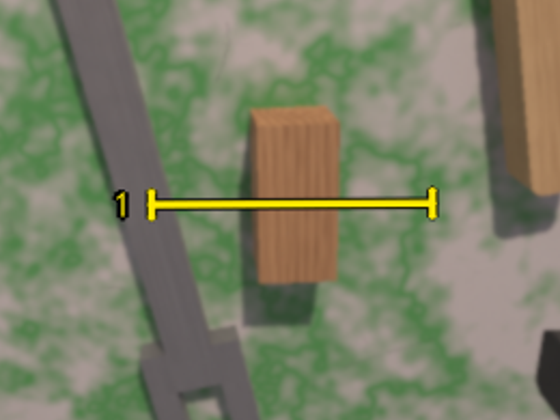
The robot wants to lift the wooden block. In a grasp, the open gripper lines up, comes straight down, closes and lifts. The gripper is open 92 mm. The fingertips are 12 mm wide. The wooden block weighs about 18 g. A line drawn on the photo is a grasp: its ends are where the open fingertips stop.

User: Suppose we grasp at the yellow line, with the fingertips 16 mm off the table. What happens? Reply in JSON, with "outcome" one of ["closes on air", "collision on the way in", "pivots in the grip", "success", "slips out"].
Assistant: {"outcome": "success"}
